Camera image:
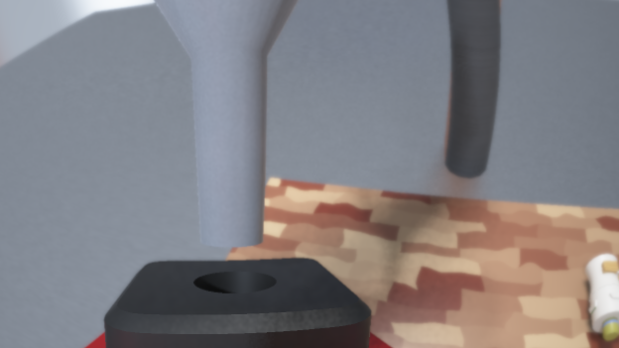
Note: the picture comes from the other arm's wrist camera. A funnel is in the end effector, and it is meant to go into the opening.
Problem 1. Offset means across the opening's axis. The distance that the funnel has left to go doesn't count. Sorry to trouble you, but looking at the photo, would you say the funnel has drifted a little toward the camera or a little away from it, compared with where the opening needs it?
toward

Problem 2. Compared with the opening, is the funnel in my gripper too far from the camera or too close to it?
It's too close to the camera.
